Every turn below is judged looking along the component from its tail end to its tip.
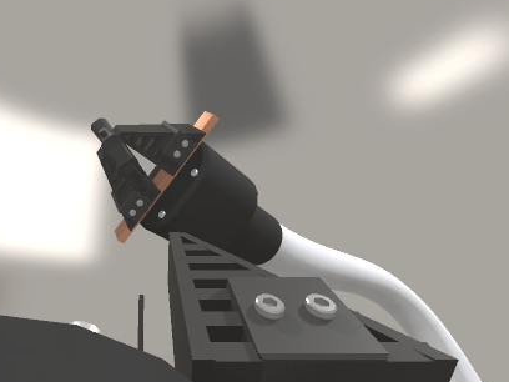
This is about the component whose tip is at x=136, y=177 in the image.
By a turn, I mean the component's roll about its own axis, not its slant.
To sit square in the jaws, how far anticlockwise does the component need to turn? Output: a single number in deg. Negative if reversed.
-18
